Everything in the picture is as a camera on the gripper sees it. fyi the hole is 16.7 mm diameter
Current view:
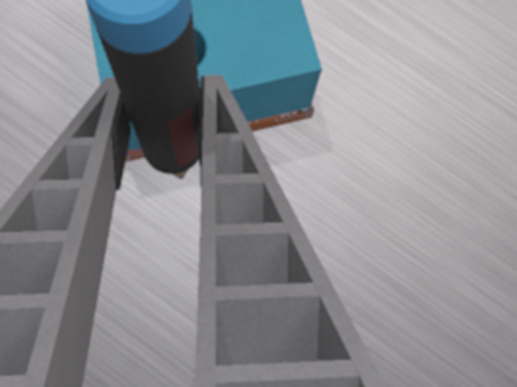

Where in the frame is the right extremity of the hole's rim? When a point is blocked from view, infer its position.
[205, 43]
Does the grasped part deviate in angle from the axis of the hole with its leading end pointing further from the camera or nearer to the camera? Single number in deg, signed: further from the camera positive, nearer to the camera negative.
0
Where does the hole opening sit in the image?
[180, 47]
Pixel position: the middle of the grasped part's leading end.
[181, 176]
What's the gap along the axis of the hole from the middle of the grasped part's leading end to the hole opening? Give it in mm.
0 mm
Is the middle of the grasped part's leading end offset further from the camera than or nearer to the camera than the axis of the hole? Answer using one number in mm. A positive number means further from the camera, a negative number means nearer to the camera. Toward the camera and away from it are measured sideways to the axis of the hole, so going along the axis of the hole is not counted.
-41
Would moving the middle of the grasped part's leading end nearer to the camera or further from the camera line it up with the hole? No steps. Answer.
further
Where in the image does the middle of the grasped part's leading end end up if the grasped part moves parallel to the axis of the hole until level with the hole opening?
[181, 176]
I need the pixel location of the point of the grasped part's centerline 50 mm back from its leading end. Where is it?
[170, 130]
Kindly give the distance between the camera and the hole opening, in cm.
25.9 cm
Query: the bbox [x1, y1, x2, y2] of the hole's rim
[154, 24, 205, 72]
